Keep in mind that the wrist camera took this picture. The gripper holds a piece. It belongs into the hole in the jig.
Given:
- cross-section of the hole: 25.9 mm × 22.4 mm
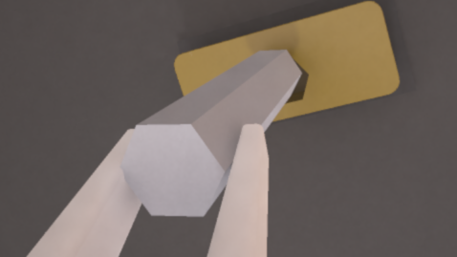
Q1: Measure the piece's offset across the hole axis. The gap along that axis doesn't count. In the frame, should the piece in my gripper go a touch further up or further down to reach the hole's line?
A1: down
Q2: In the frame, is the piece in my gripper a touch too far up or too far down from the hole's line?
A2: up
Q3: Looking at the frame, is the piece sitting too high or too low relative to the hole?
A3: Too high
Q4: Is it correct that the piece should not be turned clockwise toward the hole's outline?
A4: Yes
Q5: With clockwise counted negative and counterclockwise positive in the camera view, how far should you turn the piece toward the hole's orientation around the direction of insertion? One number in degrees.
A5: +12°
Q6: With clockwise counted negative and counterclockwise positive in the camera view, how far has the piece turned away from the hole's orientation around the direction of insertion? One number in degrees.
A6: -12°
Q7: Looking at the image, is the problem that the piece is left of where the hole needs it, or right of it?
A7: It's left of it.
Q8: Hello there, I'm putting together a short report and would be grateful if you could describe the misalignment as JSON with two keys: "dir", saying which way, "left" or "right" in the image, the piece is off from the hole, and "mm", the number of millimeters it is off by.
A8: {"dir": "left", "mm": 2.2}
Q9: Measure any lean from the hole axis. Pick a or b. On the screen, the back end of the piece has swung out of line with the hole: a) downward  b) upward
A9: a
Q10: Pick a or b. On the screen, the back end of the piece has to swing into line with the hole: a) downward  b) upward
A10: b
